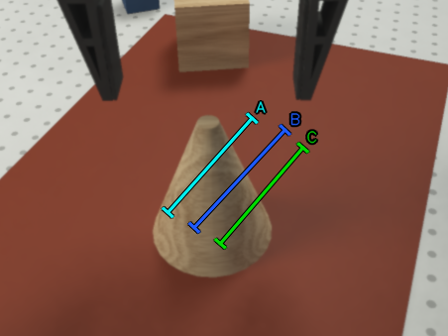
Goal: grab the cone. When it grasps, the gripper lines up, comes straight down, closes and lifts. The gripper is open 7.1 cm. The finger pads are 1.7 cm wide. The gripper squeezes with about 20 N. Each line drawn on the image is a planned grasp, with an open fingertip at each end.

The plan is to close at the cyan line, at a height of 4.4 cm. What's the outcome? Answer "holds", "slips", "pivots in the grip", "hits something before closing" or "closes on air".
holds
